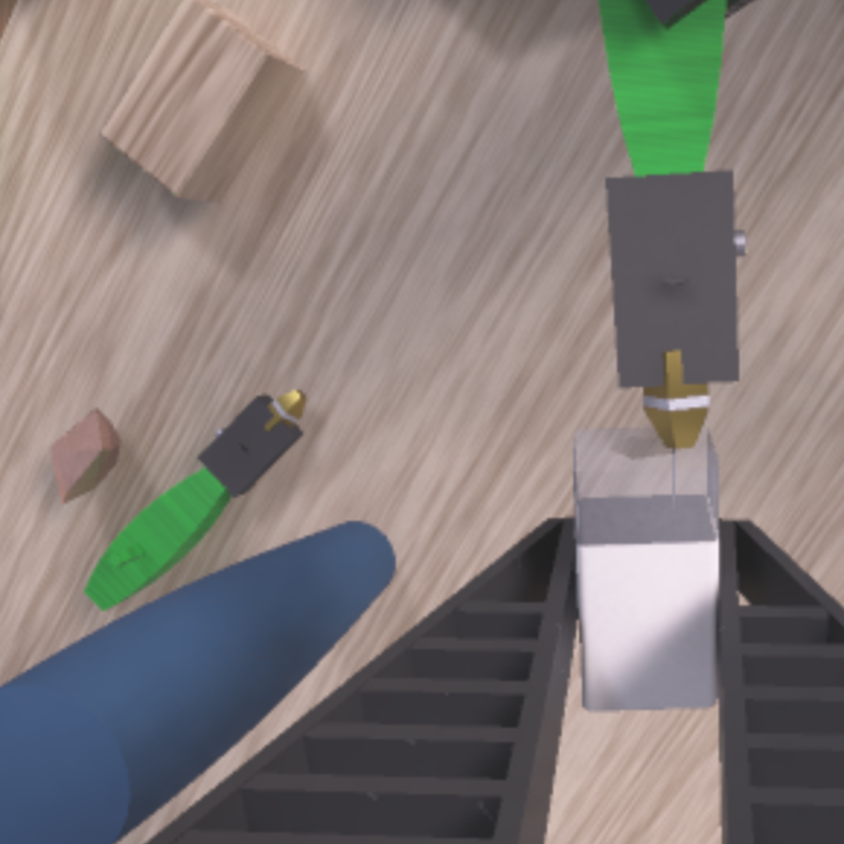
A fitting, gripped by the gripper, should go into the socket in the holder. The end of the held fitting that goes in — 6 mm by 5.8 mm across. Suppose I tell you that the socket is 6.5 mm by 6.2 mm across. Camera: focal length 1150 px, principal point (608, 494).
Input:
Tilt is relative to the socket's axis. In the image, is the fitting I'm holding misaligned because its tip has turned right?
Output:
Yes

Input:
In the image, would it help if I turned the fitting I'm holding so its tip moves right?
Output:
No

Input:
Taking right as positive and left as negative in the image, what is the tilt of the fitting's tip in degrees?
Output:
2°

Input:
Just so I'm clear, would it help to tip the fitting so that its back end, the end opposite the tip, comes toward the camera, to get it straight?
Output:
Yes

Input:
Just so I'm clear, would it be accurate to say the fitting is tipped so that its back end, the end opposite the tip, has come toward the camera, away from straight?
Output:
No

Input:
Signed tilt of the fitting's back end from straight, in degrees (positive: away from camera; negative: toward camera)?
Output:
+6°

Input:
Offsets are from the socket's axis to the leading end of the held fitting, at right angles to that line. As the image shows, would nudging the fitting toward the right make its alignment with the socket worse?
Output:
Yes

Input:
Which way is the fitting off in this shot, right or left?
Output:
It's off to the right.
